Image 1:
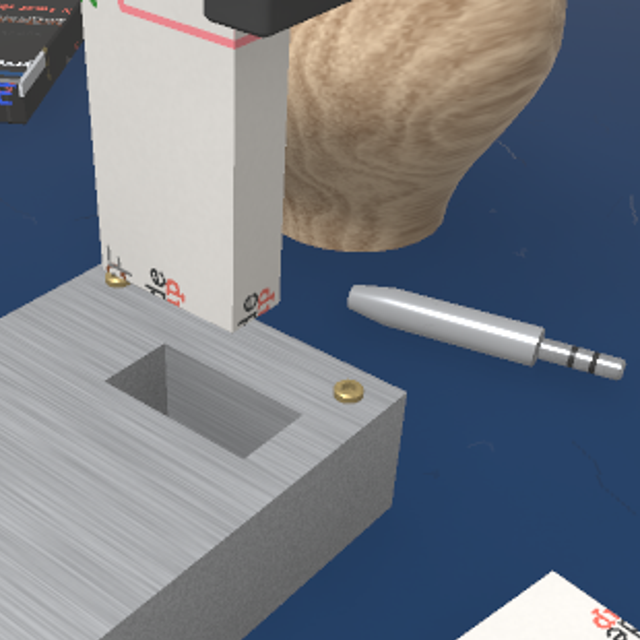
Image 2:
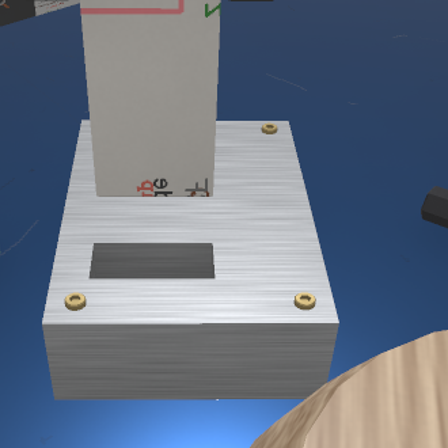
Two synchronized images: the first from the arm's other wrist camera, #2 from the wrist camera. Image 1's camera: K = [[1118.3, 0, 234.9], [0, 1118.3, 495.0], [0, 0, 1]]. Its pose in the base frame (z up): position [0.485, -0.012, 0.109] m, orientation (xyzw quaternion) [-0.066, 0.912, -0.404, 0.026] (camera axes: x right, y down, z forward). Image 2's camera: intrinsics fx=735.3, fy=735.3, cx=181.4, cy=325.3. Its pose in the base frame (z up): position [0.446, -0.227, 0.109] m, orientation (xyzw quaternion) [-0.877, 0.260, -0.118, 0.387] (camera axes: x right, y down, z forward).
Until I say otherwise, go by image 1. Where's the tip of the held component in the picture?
x=189, y=289
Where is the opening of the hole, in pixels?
x=201, y=397
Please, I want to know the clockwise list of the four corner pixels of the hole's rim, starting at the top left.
x=103, y=381, x=164, y=343, x=302, y=414, x=243, y=459
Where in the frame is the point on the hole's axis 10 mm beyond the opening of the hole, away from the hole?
x=200, y=333
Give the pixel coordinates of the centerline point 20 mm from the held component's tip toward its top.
x=185, y=129
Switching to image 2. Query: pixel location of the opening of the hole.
x=152, y=260
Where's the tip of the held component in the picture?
x=155, y=185
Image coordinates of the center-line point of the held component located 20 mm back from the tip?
x=152, y=81
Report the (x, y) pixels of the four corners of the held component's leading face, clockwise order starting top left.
x=102, y=175, x=208, y=175, x=210, y=196, x=99, y=196
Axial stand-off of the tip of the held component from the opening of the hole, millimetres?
16.5 mm
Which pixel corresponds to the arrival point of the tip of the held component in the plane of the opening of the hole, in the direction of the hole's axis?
x=156, y=257
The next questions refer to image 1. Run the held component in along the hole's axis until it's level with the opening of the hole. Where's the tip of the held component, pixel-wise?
x=192, y=398
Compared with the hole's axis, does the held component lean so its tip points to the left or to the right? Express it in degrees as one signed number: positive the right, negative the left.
0
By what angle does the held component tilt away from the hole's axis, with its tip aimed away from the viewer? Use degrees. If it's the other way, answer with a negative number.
0
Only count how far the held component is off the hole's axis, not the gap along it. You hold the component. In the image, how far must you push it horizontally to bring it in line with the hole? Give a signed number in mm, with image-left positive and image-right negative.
-1.3 mm
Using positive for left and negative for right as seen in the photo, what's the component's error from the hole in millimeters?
+1.3 mm
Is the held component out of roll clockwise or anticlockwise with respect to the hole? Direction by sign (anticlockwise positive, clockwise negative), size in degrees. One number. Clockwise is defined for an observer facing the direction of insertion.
0
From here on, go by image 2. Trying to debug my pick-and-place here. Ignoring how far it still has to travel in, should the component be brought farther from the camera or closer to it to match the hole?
Closer
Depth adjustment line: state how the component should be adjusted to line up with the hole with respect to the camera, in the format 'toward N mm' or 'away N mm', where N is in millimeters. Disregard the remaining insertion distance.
toward 1.0 mm
